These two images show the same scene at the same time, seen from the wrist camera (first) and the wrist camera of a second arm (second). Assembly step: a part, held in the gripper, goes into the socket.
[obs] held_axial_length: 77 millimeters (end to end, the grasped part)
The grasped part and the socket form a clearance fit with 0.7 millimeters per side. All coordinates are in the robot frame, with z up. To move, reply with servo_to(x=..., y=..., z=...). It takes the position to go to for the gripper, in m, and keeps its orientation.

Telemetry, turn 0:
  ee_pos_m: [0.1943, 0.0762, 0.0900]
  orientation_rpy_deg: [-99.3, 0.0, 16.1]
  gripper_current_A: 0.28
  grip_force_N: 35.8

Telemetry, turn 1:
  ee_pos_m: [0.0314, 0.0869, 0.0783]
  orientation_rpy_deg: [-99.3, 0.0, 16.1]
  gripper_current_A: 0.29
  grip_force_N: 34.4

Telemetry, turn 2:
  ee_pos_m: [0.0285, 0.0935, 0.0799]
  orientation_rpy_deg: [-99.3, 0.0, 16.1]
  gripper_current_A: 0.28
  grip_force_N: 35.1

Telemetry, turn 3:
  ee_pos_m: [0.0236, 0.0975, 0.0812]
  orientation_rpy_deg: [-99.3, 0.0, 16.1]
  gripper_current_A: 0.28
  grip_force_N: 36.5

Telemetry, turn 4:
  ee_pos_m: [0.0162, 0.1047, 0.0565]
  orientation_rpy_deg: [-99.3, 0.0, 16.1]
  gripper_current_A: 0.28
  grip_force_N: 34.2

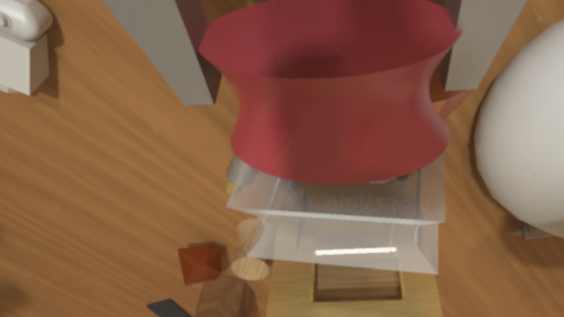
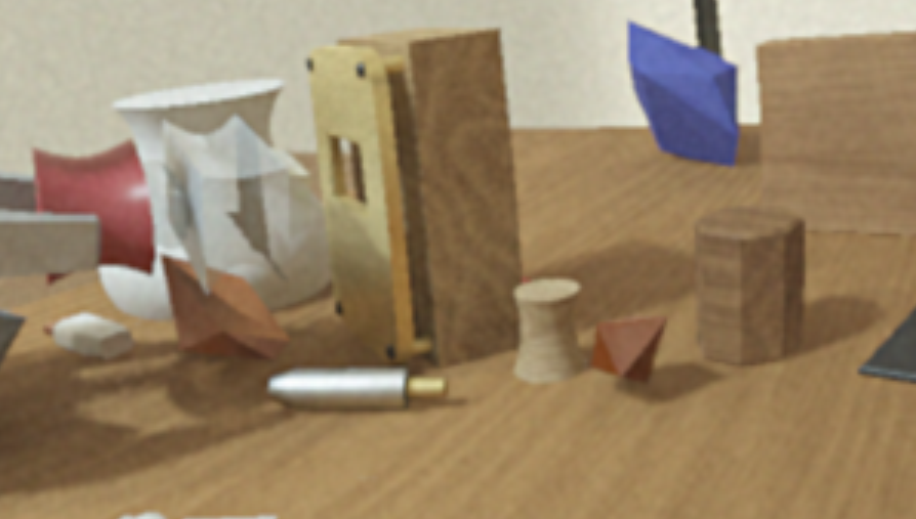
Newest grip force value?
34.2 N
